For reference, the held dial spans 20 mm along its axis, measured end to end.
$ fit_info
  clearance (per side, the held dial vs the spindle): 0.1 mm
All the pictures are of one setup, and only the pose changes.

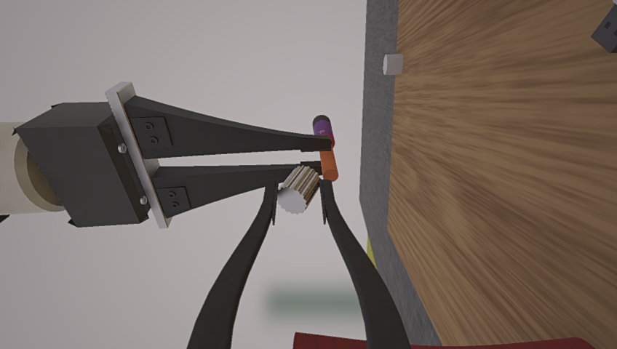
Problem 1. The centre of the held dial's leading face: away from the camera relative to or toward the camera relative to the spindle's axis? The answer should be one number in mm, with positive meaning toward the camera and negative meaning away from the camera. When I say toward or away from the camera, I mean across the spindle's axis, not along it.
+2.6

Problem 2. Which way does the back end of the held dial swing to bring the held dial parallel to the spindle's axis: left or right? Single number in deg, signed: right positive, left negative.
+24

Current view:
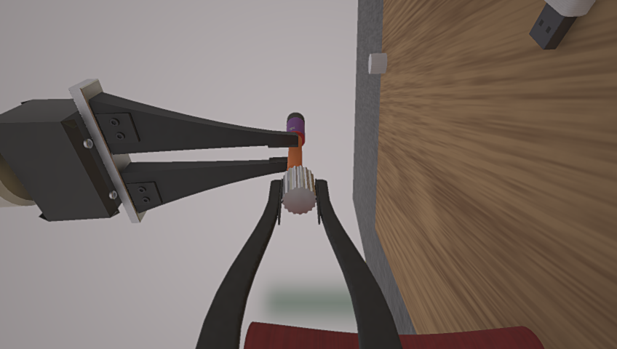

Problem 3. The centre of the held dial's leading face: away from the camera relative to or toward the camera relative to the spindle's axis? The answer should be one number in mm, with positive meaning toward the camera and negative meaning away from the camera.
+0.7

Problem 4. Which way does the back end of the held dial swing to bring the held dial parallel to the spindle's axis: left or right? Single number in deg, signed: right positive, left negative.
-1

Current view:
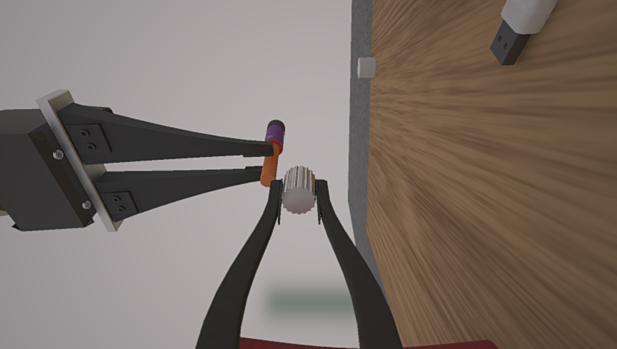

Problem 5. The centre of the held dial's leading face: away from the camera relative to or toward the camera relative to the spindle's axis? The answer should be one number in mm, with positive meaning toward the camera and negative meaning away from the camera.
+7.4

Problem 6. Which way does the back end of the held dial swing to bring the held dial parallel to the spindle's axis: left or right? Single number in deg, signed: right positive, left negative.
+2

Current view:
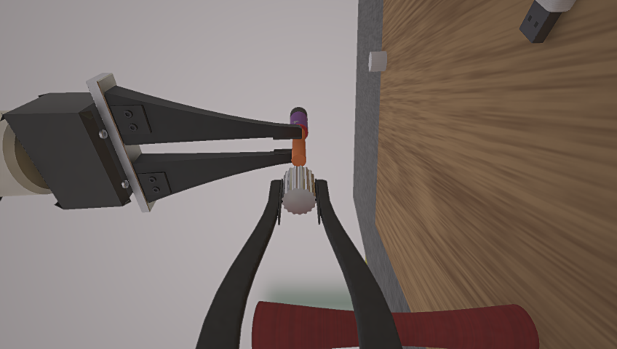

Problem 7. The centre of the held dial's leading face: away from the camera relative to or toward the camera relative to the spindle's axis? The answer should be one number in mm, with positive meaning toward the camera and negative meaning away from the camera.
0.0

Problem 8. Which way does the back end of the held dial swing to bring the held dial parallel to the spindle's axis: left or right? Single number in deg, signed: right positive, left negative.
0

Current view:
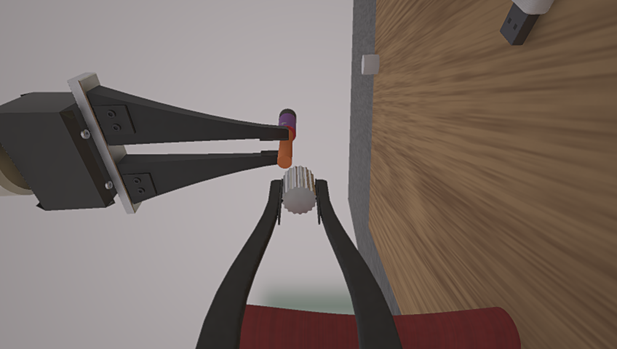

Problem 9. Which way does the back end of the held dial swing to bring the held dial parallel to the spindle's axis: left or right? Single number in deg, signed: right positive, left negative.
-1

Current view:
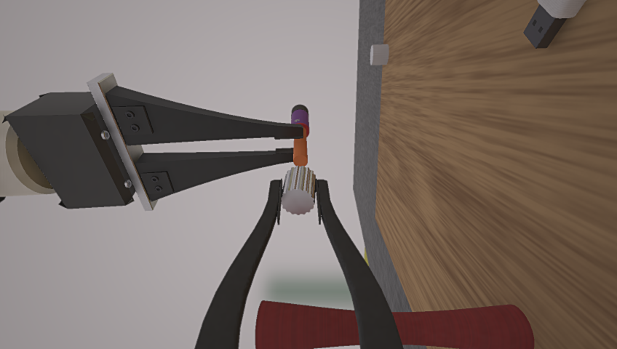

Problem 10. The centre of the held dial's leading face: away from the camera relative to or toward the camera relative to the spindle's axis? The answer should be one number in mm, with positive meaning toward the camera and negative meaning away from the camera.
+1.4

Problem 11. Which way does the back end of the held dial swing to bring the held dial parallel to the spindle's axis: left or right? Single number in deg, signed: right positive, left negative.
+5

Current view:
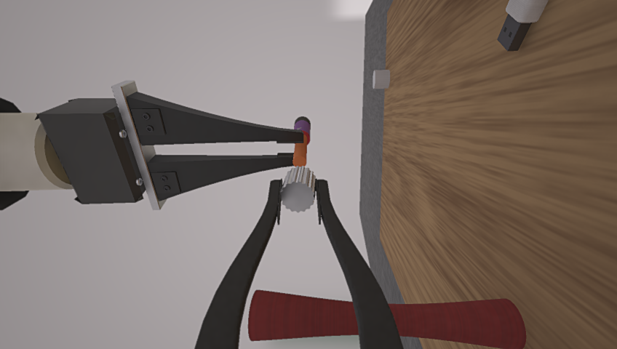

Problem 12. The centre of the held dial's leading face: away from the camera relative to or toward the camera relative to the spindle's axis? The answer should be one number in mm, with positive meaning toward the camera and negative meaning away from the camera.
+3.9

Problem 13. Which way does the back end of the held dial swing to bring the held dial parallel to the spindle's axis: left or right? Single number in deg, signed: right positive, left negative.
+3
